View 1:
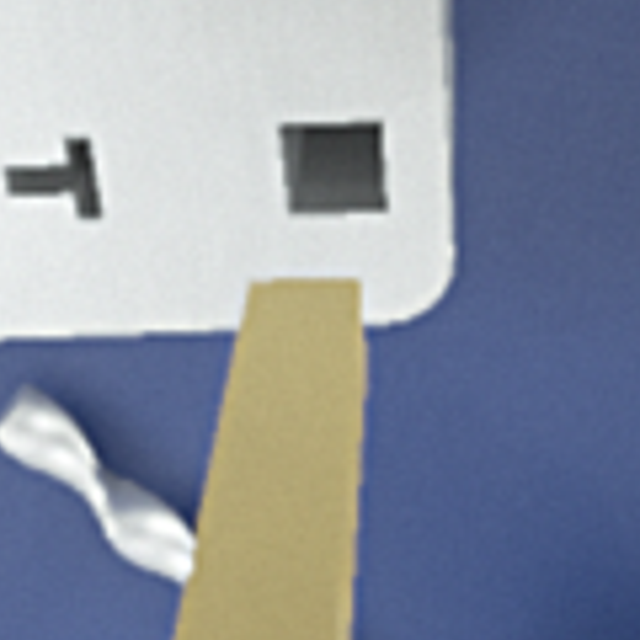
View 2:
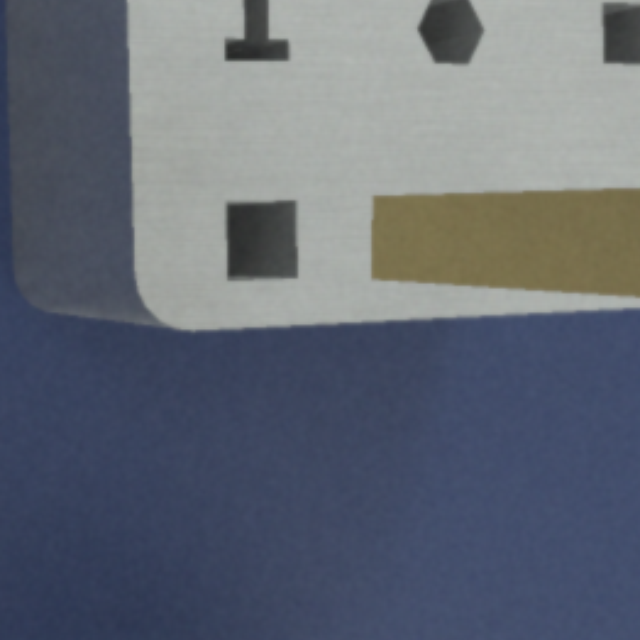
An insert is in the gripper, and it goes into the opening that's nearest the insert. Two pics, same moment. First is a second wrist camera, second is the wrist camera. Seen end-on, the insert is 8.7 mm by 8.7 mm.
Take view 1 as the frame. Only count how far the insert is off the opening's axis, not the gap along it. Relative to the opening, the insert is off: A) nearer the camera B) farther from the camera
A
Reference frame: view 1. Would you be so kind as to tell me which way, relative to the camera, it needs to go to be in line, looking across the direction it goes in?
Away from the camera
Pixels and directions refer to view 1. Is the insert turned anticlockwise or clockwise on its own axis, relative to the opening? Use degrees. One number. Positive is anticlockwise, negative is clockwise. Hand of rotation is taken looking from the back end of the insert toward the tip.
-2
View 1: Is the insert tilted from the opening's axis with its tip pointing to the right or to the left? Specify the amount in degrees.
1 deg left
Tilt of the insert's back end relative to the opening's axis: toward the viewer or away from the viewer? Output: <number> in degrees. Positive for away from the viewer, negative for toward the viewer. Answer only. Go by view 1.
-3
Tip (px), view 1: (308, 326)
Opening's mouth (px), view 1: (334, 169)
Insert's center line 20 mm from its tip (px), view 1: (289, 472)
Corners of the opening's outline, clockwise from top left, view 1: (277, 124), (382, 120), (389, 212), (287, 216)
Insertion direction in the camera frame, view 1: [-0.01, -0.47, 0.88]
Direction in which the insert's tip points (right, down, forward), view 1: [-0.03, -0.42, 0.90]
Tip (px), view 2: (406, 237)
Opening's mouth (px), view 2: (262, 240)
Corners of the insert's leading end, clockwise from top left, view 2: (372, 195), (441, 196), (440, 279), (371, 279)
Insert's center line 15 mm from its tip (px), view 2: (507, 239)
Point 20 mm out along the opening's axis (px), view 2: (349, 239)
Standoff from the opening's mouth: 30 mm
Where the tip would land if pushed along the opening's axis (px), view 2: (268, 240)
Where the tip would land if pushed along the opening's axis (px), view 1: (333, 161)
